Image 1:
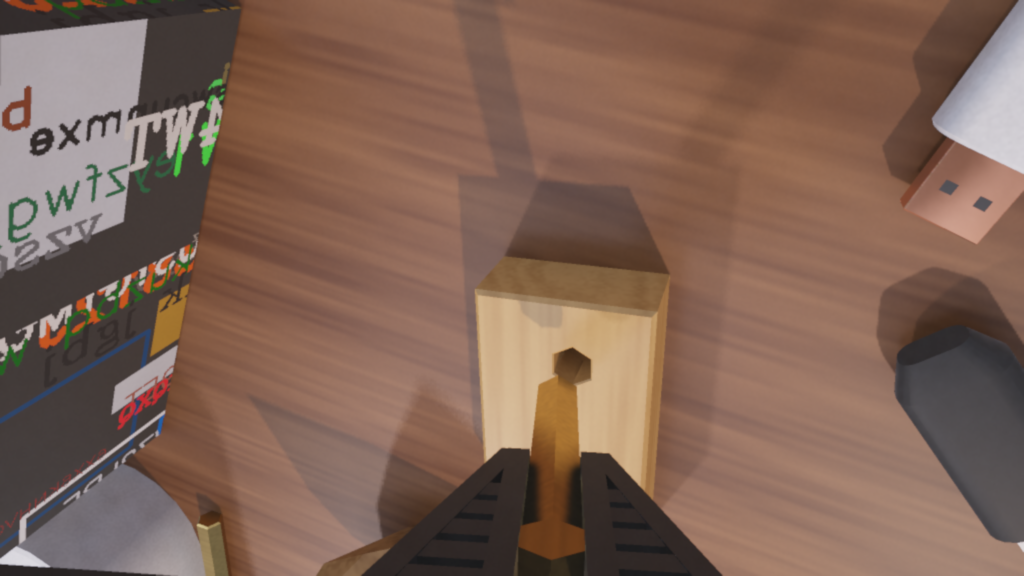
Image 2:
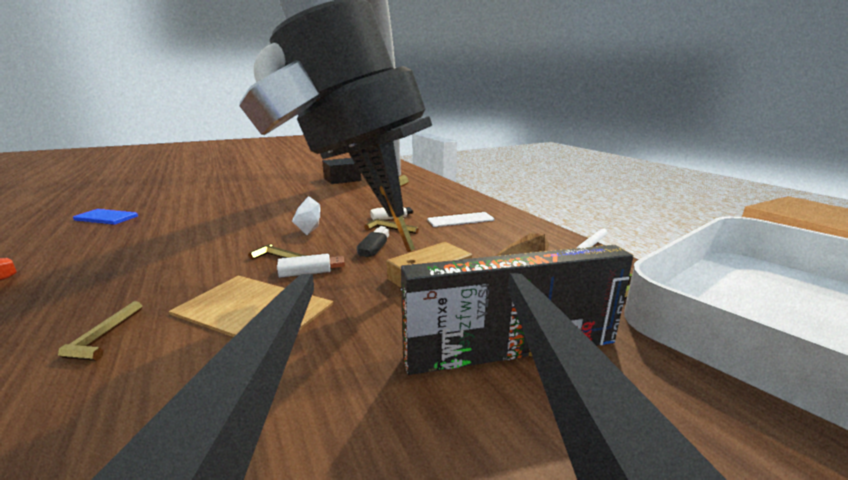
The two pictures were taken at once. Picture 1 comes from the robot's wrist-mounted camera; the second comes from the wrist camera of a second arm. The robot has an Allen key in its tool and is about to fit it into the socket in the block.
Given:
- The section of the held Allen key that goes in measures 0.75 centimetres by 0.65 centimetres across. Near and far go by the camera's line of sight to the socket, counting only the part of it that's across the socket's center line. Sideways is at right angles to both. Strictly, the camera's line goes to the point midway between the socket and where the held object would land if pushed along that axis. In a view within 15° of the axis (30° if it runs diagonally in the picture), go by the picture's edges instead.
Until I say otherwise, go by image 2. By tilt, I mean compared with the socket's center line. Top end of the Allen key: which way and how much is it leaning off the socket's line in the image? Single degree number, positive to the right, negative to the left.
-20°
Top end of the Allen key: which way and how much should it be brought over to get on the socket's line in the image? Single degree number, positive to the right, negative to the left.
20°
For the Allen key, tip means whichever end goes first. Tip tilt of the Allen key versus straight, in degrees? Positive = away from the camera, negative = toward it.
-4°
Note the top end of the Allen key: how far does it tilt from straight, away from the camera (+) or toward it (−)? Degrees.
4°
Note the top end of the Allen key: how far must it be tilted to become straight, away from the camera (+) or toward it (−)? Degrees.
-4°
